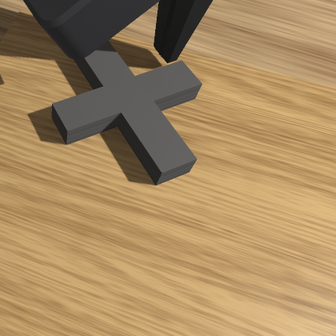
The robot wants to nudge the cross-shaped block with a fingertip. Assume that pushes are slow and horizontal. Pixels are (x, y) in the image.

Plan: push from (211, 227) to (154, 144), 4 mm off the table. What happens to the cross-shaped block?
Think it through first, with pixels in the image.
In the image, it goes mostly up.
The center of mass is at (126, 101).
The push's line passes through the center of mass.
Pushing up, through the center of mass, slides it with almost no turn.
Answer: It slides along with almost no turn.
